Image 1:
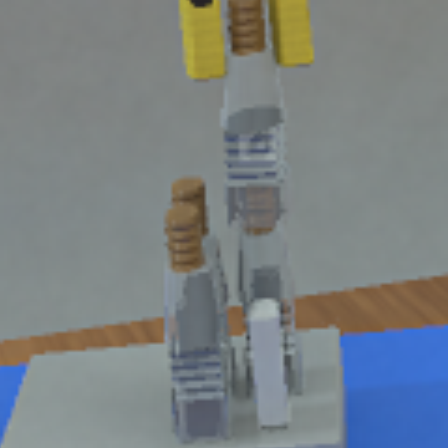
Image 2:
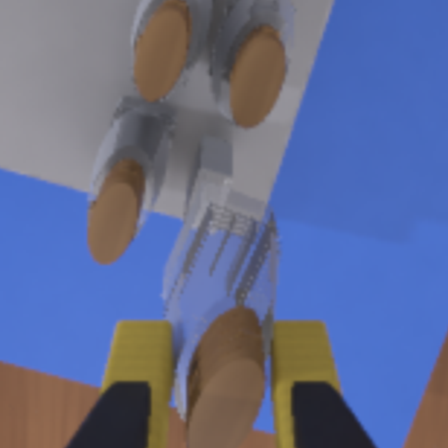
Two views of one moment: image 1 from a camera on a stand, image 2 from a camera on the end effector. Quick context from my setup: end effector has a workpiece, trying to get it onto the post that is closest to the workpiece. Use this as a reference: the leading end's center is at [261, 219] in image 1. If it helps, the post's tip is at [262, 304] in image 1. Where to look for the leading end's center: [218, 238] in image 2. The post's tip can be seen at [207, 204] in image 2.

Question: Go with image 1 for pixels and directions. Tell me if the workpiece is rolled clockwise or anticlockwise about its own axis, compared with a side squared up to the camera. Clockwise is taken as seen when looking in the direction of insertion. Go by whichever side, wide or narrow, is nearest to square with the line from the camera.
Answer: Clockwise

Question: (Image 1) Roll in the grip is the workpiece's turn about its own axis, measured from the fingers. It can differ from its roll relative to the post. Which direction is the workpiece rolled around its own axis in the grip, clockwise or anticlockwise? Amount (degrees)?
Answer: 23° clockwise

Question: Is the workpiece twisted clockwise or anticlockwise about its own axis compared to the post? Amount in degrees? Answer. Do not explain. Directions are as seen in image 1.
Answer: 6° clockwise

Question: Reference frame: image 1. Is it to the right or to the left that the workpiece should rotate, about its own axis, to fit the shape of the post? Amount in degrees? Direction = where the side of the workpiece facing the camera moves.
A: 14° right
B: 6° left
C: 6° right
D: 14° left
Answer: C

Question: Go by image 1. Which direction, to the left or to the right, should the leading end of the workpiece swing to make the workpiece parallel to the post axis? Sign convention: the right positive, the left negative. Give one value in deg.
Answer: +1

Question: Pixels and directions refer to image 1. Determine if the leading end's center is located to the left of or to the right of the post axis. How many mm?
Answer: 1.8 mm right

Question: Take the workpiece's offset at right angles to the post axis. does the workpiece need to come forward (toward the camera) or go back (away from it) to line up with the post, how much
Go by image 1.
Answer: forward, 1.1 mm

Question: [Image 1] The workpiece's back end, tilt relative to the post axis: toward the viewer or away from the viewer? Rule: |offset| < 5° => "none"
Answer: none
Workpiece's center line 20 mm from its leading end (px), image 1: [255, 132]
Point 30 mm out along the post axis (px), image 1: [249, 174]
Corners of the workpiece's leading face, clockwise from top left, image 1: [239, 209], [294, 207], [285, 228], [228, 230]
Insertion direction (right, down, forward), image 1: [0.10, 0.98, 0.17]
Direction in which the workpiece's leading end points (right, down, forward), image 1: [0.07, 0.98, 0.19]
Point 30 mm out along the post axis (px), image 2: [205, 267]
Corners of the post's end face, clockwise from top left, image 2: [201, 172], [231, 181], [214, 235], [184, 226]
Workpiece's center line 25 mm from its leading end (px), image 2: [221, 307]
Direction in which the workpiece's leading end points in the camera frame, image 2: [-0.02, -0.26, 0.97]
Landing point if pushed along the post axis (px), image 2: [218, 200]
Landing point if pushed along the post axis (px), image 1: [270, 302]

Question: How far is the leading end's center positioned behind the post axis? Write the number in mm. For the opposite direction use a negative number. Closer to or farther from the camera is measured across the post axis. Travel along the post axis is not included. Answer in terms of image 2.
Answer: -0.7

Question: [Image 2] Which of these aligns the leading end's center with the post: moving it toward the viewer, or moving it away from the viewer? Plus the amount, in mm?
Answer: 0.7 mm away
